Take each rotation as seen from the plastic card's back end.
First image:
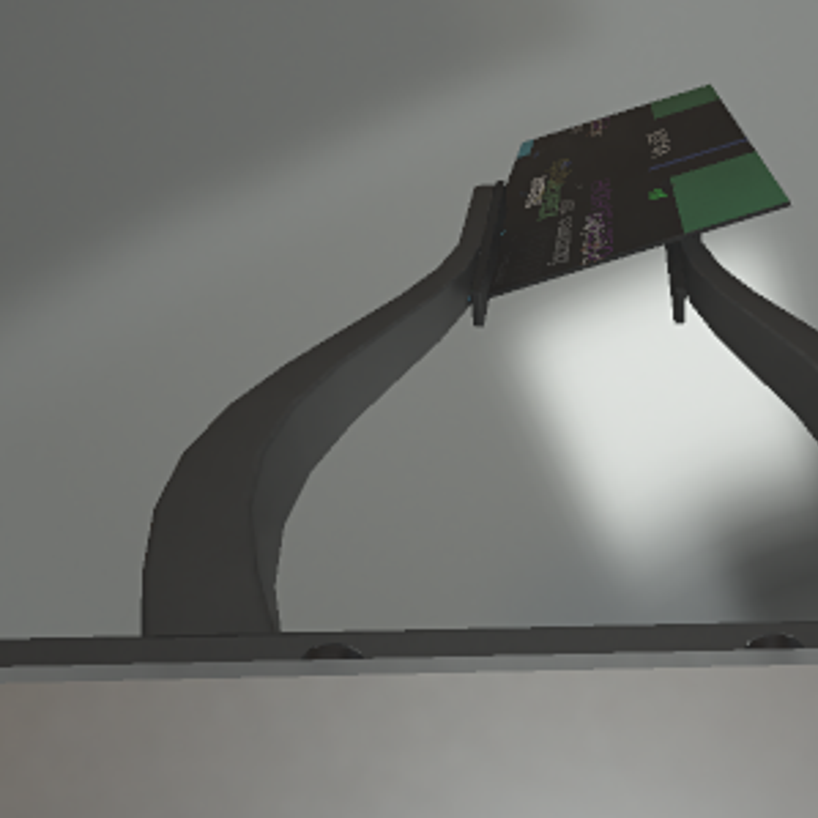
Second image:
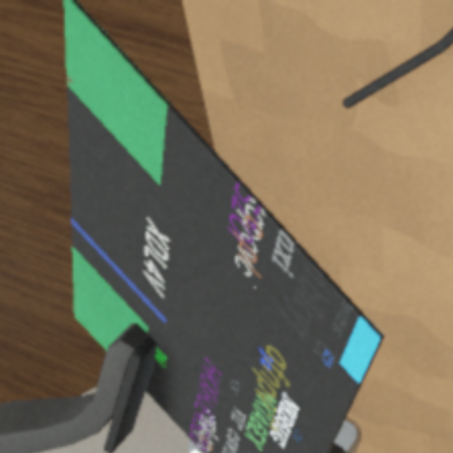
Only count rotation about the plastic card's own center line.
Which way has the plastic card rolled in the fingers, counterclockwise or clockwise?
Counterclockwise

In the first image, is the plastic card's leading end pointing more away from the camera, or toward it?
Away
